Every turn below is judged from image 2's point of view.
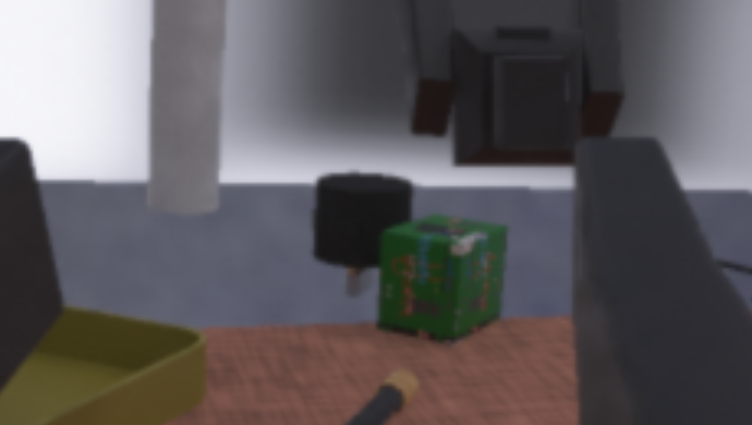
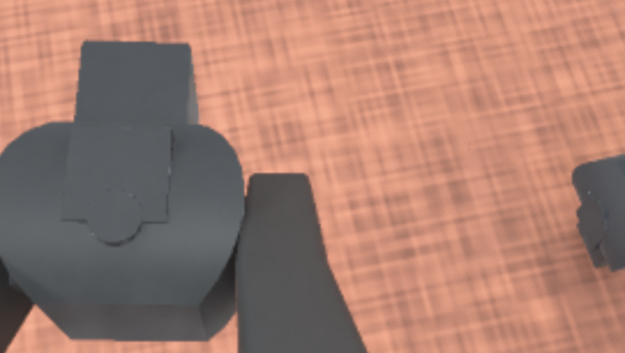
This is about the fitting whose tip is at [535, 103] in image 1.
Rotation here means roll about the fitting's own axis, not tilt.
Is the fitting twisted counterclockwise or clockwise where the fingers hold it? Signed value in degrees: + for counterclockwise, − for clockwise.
-3.4
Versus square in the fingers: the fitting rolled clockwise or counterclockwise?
clockwise
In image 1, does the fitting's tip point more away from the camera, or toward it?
toward
